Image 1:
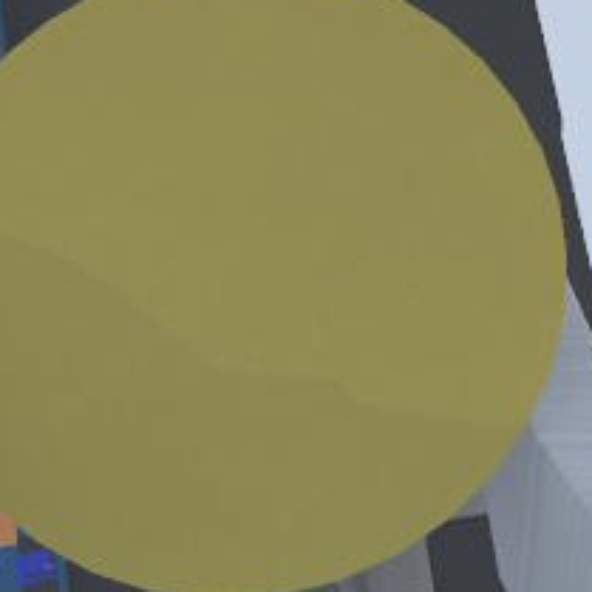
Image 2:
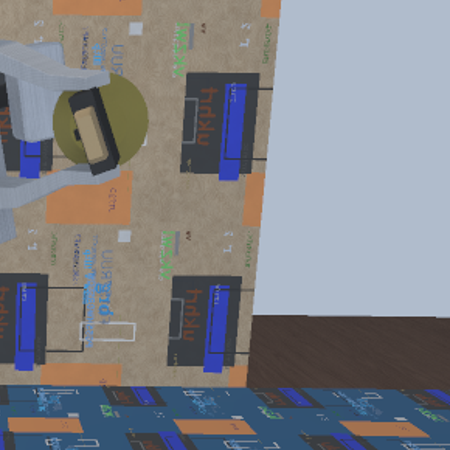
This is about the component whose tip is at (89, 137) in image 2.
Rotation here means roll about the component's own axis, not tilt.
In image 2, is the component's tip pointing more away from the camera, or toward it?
toward
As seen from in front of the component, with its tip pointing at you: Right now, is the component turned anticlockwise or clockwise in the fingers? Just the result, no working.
anticlockwise
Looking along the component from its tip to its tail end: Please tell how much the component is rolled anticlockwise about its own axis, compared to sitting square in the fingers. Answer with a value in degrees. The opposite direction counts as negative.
11
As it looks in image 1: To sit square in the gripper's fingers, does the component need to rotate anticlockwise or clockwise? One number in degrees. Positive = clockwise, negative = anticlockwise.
-11
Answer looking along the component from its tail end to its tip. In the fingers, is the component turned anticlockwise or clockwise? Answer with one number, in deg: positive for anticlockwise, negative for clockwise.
-11
